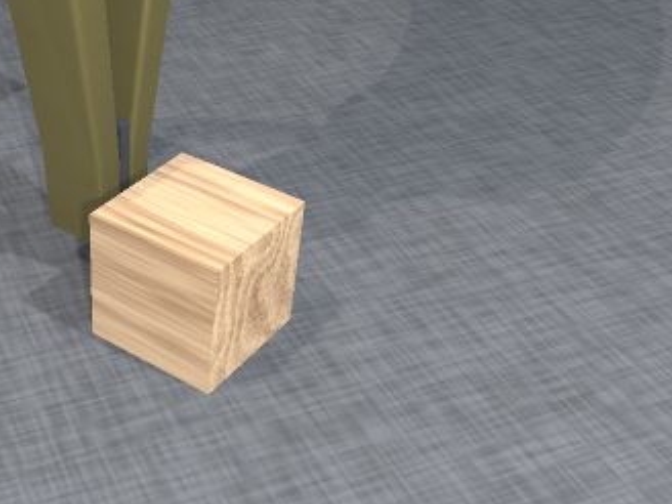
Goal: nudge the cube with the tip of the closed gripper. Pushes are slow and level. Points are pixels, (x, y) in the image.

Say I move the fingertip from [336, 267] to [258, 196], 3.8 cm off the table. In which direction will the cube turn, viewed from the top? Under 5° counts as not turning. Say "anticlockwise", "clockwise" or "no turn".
anticlockwise
